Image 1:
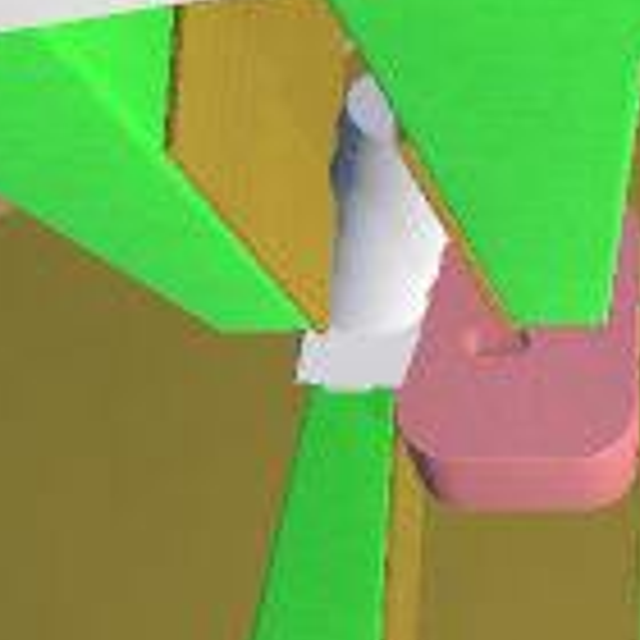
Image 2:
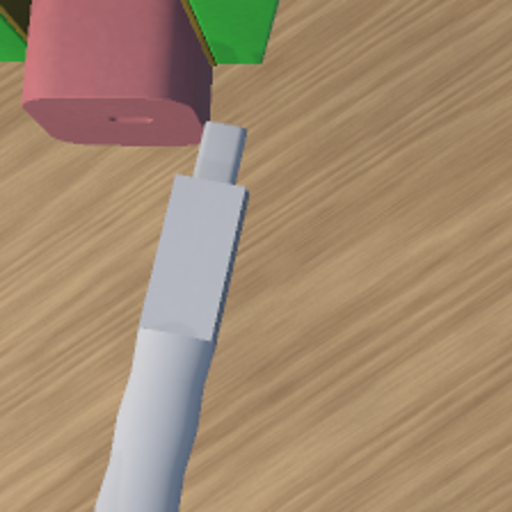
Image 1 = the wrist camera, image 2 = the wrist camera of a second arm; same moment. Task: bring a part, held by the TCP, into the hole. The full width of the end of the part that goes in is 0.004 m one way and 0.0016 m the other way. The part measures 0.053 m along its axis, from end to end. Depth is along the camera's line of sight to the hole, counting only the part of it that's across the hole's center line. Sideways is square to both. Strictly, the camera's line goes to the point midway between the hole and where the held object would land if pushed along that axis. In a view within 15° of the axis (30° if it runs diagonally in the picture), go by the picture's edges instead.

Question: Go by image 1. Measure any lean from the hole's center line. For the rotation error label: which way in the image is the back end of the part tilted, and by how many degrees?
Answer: Right, 9°
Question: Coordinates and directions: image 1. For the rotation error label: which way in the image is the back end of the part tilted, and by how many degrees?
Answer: Right, 9°
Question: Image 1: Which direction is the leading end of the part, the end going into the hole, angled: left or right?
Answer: left
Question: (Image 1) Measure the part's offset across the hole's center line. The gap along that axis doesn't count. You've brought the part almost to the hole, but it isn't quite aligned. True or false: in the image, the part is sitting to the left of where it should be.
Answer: True
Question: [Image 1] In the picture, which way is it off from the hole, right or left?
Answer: left
